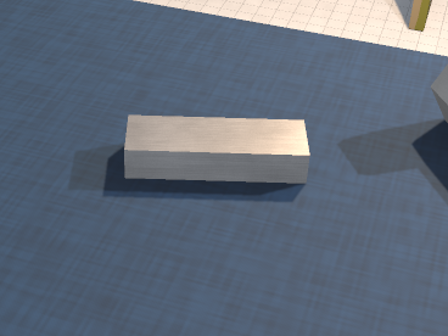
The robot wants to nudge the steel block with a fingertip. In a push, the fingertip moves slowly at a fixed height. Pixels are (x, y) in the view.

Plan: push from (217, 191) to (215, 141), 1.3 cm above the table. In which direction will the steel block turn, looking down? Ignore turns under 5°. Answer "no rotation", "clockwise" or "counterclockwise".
no rotation
